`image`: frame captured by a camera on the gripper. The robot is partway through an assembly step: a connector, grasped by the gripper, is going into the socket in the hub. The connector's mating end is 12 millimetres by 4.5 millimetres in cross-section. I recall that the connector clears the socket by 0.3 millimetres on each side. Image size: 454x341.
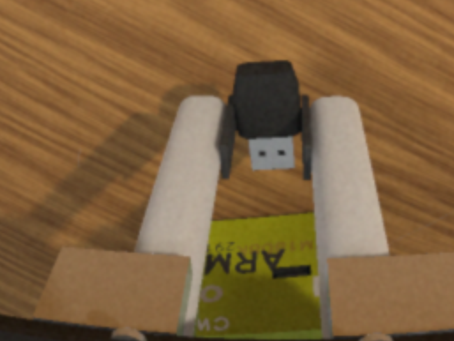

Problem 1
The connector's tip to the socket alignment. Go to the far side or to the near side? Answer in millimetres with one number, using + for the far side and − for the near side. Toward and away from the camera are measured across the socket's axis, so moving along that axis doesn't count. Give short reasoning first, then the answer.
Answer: Tip at (273, 165), socket at (291, 271)
Gap along the axis ≈ 42.6 mm
Pushed straight in, it lands at (291, 268)
Its miss has a component of 3.4 px to the far side
Scale that way ≈ 2.17 px/mm
Offset = 3.4 / 2.17 = 1.6 mm
So: -1.6
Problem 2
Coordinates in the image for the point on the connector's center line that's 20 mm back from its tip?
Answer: (267, 104)
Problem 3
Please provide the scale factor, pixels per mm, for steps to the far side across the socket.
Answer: 2.2
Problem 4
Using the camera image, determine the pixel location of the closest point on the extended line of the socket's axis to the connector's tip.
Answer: (273, 168)
